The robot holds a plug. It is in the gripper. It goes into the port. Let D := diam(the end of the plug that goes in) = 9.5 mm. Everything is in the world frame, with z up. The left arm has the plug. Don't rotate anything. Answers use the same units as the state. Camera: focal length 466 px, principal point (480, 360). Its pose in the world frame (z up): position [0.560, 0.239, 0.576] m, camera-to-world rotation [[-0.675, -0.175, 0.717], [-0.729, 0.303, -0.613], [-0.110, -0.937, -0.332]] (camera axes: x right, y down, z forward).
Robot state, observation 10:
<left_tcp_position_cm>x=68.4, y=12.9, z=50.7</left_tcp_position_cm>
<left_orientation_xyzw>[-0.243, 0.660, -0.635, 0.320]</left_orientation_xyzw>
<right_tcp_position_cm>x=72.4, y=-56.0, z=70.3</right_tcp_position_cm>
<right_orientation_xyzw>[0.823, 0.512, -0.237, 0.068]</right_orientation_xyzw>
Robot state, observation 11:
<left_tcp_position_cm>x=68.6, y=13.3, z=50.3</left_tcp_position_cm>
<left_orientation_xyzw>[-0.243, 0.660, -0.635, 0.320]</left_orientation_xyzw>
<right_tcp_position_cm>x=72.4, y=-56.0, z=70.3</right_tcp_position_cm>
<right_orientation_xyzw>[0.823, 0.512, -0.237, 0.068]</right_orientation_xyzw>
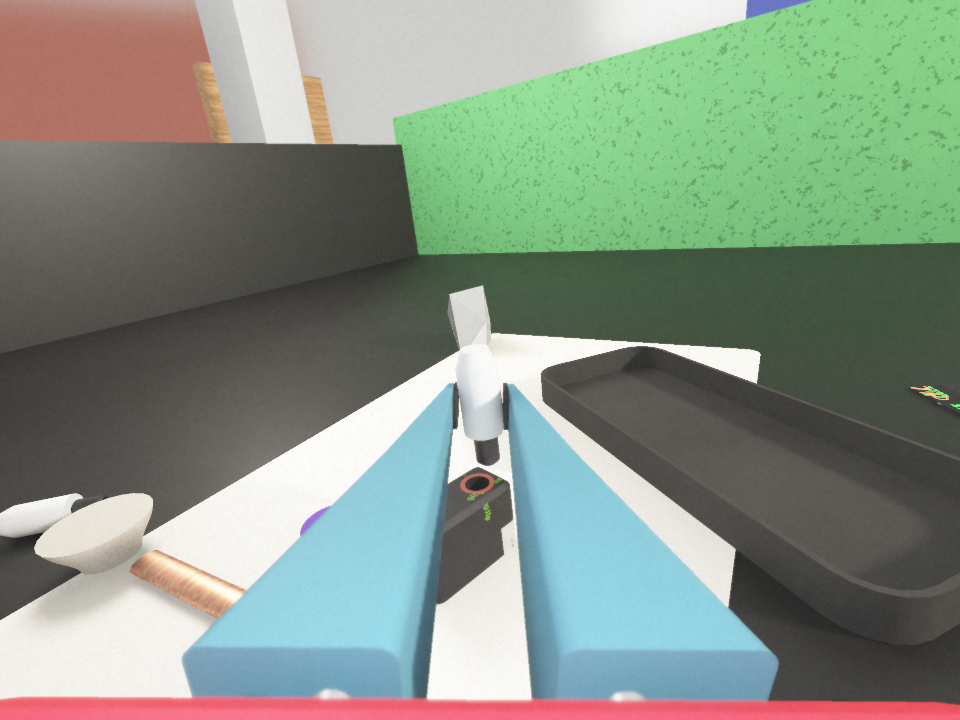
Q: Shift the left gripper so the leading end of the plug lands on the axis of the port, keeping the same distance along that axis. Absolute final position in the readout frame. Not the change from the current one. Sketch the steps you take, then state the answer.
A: Now at x=68.6, y=13.3, z=50.3
Move by x=0.0, y=0.7, z=0.0
x: 68.6 + 0.0 = 68.6
y: 13.3 + 0.7 = 14.0
z: 50.3 + 0.0 = 50.3
So: x=68.6, y=14.0, z=50.3
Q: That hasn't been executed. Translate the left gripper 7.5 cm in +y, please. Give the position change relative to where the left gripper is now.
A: x=0.0, y=7.5, z=0.0
